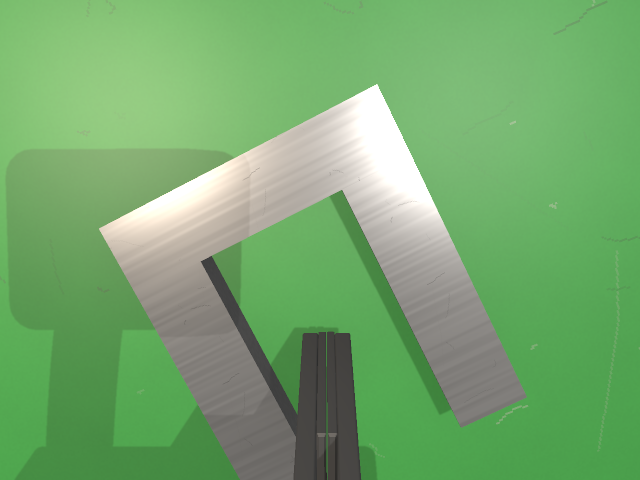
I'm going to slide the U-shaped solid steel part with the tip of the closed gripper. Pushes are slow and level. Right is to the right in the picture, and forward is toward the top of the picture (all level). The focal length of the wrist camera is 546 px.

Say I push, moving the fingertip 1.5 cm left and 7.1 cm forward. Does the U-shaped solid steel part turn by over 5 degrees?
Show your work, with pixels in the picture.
The push goes from (326, 357) to (263, 66).
In the picture, it goes mostly up.
The center of mass is at (306, 287).
The push's line passes through the center of mass.
Pushing up, through the center of mass, slides it with almost no turn.
Answer: No

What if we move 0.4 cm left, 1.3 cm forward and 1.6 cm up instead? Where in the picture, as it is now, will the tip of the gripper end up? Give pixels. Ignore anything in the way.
(308, 327)

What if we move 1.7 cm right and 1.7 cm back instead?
(392, 421)
